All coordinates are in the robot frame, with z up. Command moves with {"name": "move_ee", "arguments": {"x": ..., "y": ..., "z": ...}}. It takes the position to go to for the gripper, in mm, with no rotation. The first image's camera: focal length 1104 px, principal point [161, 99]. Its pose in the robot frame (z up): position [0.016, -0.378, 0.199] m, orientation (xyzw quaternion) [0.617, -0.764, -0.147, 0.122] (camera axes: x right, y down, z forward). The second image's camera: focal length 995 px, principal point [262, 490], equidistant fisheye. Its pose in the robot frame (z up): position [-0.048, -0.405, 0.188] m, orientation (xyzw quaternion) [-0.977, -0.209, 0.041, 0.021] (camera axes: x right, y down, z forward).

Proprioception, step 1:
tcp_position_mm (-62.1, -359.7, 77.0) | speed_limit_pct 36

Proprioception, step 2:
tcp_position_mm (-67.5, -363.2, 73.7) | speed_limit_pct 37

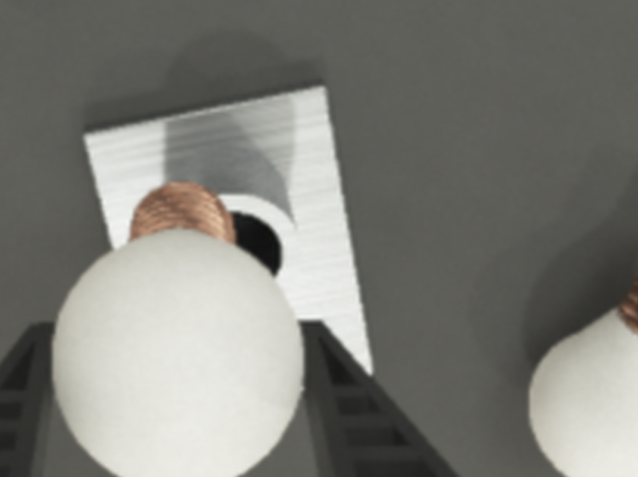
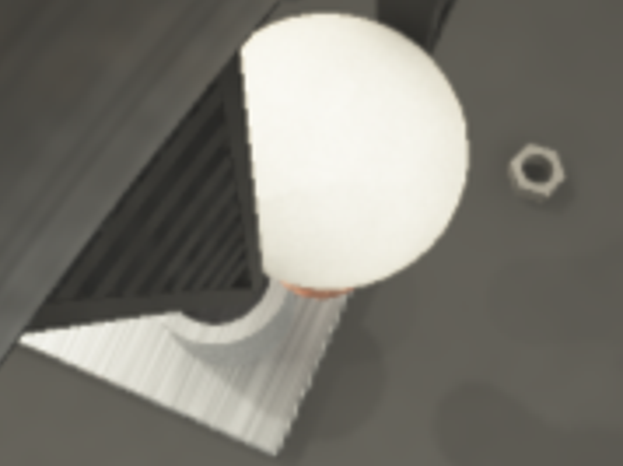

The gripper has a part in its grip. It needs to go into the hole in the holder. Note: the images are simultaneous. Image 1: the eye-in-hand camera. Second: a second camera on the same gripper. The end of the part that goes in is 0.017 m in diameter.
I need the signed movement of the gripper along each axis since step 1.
(-5.4, -3.5, -3.3)

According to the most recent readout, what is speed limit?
37%

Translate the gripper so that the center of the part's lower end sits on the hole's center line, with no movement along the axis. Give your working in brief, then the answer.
Now at (-67.5, -363.2, 73.7)
Move by (-16.7, -6.2, 0.0)
x: -67.5 - 16.7 = -84.2
y: -363.2 - 6.2 = -369.4
z: 73.7 + 0.0 = 73.7
=> {"name": "move_ee", "arguments": {"x": -84.2, "y": -369.4, "z": 73.7}}
